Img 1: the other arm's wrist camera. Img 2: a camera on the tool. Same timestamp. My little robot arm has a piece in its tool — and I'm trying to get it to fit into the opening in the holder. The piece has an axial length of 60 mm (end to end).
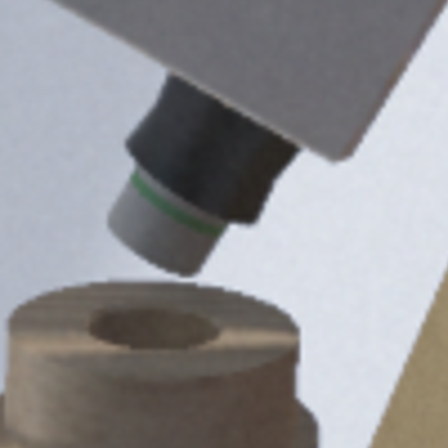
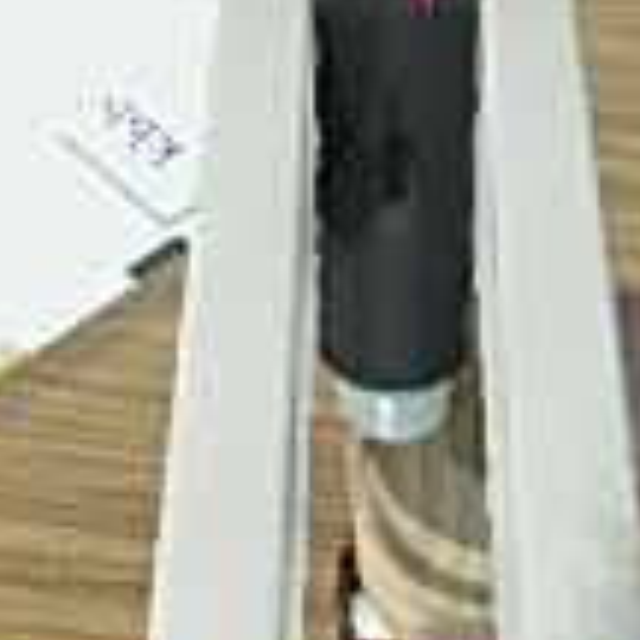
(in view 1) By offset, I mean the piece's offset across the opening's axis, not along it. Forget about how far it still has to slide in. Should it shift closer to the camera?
Yes
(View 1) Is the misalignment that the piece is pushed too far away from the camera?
Yes
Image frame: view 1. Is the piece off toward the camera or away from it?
away
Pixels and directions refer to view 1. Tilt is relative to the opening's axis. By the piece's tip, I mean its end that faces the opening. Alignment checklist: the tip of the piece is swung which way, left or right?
left
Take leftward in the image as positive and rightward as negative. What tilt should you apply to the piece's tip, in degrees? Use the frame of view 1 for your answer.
-29°
